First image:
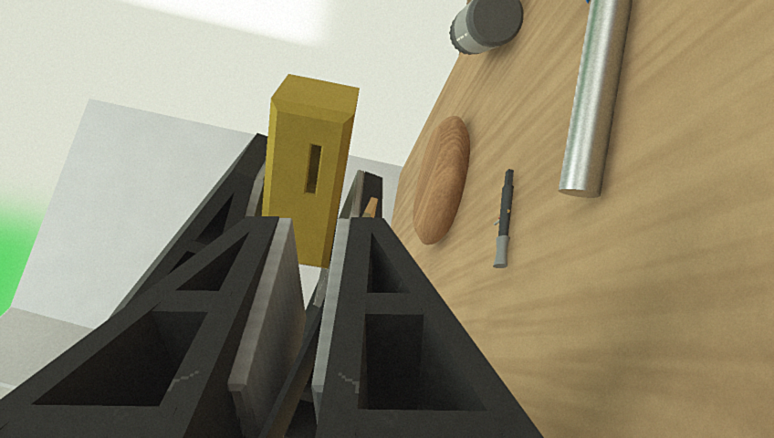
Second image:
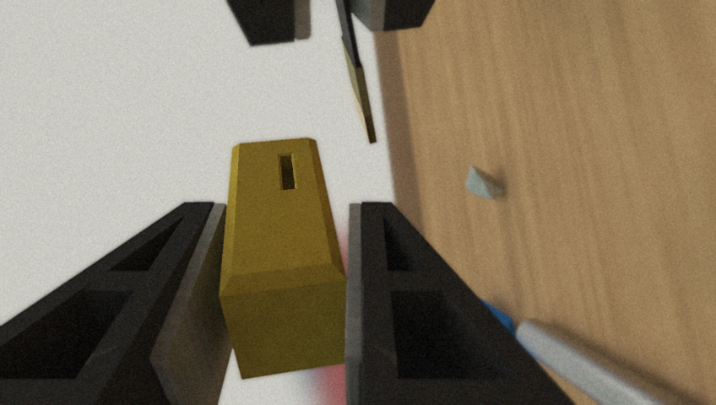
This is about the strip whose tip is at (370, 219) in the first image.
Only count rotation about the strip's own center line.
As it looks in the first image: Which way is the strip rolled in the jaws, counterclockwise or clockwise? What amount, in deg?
10° clockwise
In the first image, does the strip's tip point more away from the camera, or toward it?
away
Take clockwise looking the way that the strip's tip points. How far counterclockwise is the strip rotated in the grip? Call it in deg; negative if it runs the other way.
-10
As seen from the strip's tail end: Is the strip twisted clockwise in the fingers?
yes
